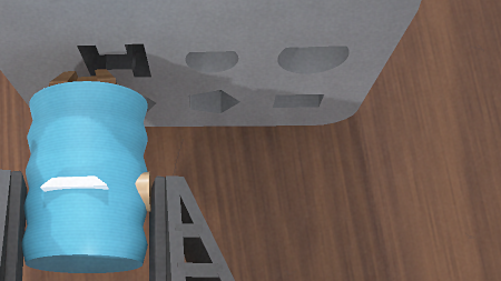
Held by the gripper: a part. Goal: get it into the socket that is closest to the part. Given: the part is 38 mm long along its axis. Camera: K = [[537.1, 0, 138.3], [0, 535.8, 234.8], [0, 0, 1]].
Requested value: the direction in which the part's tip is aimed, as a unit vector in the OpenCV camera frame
[0.00, -0.97, 0.25]

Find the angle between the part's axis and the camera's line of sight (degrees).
60°

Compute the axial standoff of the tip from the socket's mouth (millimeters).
4 mm

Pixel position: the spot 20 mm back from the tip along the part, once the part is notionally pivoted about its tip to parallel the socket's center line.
(82, 175)

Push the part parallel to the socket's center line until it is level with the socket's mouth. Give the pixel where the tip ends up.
(90, 63)

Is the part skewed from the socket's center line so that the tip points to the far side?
Yes

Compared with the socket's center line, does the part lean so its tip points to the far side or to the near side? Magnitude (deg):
Far side, 3°

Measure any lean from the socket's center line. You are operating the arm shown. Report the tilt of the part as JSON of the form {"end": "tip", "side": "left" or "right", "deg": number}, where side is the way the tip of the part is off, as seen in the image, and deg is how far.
{"end": "tip", "side": "left", "deg": 2}

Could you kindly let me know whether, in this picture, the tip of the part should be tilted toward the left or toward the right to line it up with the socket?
The tip should be tilted toward the right.

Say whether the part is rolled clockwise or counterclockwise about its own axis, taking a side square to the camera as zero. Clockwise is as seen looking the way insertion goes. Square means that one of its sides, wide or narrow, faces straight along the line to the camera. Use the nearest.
Counterclockwise

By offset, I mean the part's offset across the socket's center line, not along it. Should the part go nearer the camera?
Yes

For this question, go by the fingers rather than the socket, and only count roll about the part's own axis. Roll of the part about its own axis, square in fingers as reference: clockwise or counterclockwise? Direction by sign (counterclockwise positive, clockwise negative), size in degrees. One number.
12

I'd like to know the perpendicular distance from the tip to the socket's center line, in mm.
5 mm
